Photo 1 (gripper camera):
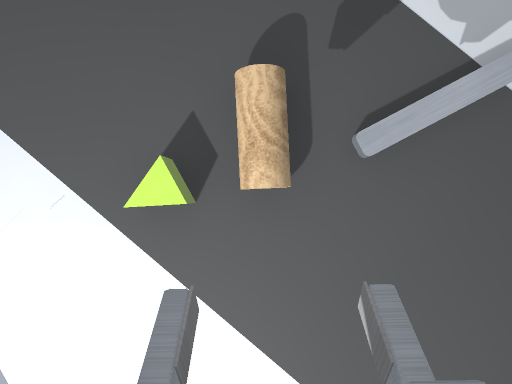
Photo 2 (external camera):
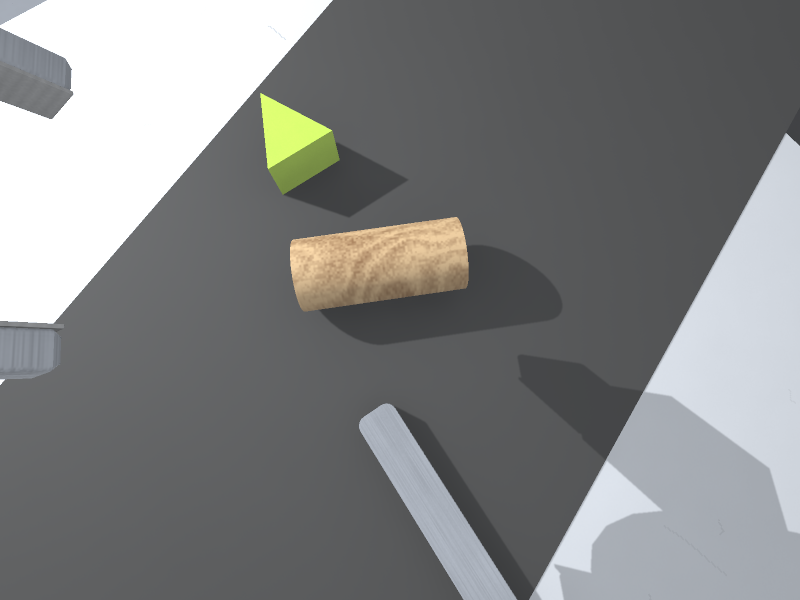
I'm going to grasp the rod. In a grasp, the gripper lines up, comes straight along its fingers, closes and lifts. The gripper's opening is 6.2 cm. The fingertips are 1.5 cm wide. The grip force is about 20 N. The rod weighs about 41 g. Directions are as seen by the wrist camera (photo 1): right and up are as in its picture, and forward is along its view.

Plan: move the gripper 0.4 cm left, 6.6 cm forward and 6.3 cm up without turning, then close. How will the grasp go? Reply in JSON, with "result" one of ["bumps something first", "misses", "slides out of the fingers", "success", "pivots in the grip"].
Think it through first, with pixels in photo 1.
Open fingertips: [209, 153] and [315, 150]
Their height above the table: 4.2 cm
Way in: clear.
Between the pads: nothing. They close 0.5 cm short of it.
Answer: {"result": "misses"}
